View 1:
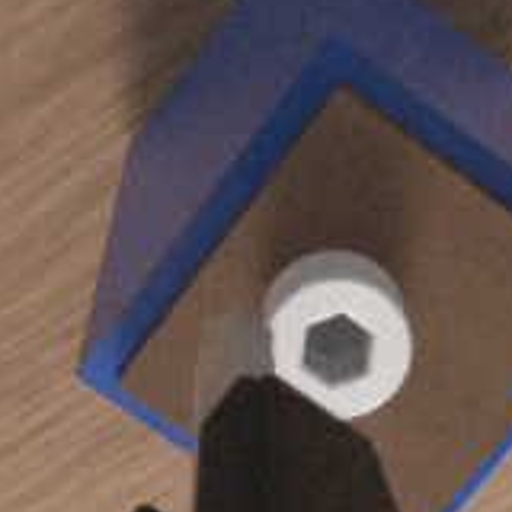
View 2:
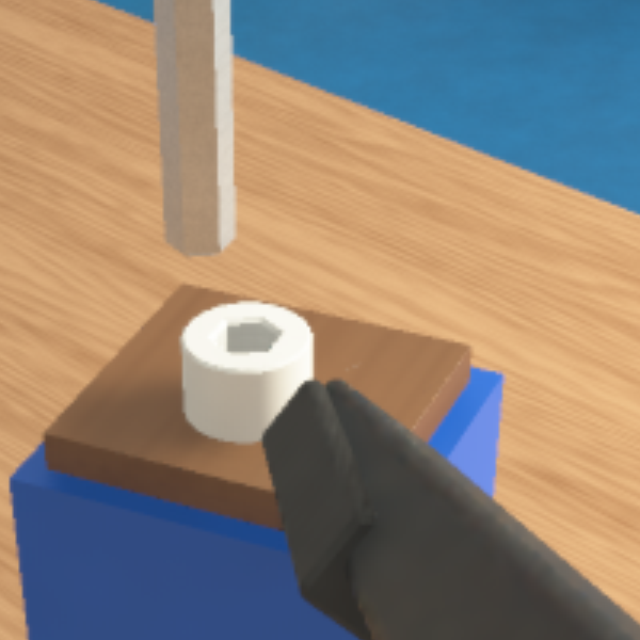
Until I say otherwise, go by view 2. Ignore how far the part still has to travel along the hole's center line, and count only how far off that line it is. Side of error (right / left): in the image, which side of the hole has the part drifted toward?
Left
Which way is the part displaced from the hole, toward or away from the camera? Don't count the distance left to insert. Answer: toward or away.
toward
